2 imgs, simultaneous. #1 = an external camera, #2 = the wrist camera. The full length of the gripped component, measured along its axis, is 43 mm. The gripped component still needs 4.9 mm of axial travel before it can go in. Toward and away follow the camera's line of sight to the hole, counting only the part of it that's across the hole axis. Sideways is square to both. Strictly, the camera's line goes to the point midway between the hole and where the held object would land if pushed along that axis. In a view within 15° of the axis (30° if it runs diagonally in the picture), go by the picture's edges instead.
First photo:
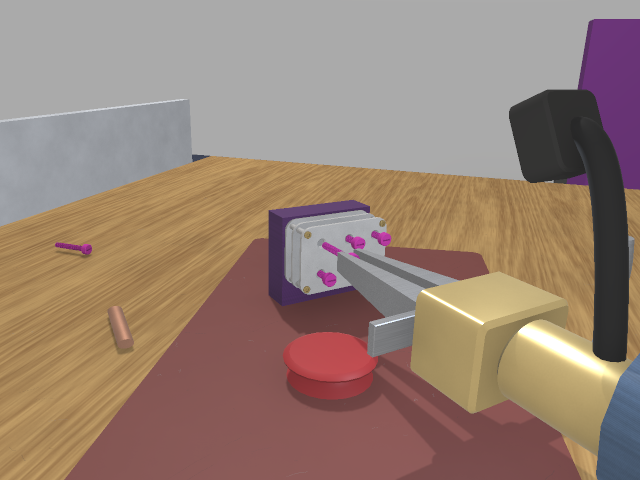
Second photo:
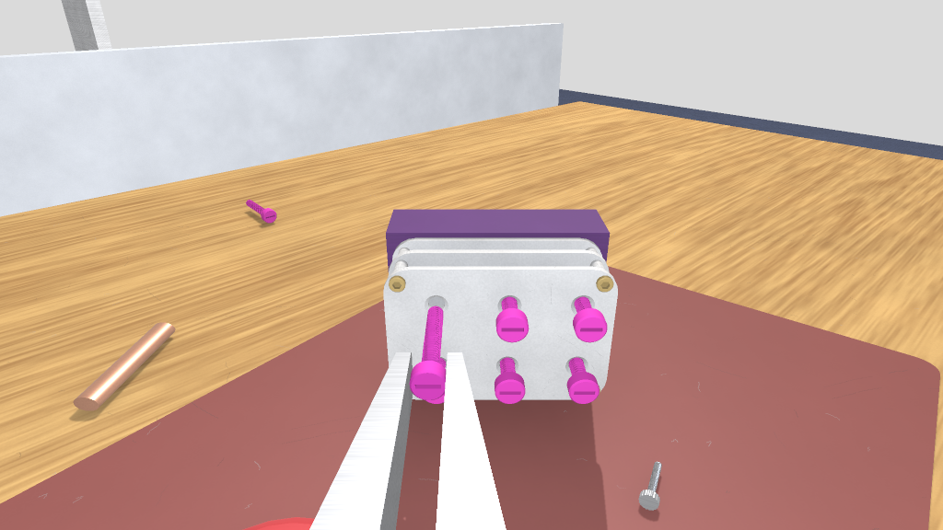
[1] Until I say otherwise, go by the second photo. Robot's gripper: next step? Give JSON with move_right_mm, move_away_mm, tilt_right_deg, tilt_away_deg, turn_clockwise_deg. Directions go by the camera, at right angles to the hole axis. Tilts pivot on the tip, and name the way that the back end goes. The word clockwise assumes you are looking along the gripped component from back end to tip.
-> {"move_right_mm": 0.0, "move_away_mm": -0.1, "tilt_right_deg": 0, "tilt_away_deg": 0, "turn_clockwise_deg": 0}
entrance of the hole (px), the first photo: [321, 243]
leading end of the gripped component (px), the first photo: [324, 245]
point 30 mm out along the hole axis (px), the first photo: [341, 254]
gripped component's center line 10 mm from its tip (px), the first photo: [331, 248]
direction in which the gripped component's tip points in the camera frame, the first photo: [-0.51, -0.28, 0.81]
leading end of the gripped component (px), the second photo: [435, 312]
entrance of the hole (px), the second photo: [436, 305]
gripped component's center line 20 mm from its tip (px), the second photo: [432, 342]
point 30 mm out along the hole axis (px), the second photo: [431, 351]
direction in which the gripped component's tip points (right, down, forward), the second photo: [0.00, -0.44, 0.90]
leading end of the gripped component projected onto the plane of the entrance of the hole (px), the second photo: [436, 305]
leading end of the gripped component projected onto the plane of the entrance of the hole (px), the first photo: [321, 243]
